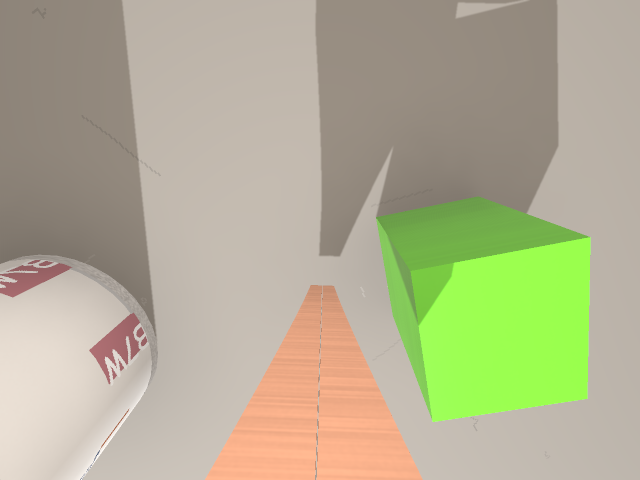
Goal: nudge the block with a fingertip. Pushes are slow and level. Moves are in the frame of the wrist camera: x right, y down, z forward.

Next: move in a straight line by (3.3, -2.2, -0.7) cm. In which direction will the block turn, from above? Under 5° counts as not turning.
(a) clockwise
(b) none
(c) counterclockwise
a
